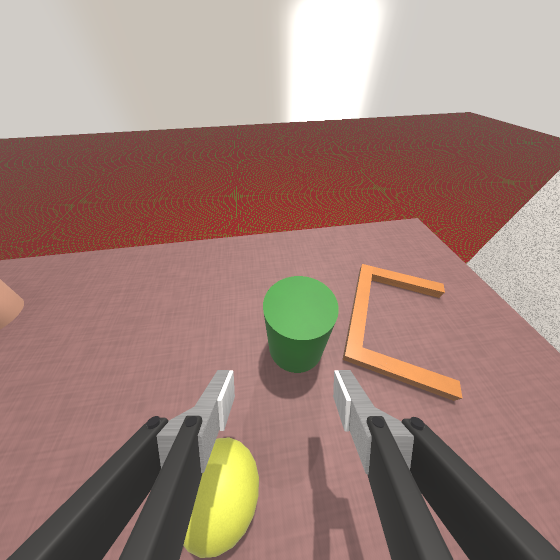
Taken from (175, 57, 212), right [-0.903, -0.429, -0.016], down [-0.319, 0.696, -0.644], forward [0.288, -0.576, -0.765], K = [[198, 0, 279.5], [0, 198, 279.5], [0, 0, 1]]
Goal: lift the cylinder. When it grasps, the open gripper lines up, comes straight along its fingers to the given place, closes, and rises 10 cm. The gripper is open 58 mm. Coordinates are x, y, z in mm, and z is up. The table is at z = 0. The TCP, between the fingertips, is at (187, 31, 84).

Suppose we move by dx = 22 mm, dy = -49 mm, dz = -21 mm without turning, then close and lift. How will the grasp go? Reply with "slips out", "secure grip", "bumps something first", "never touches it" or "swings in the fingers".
bumps something first
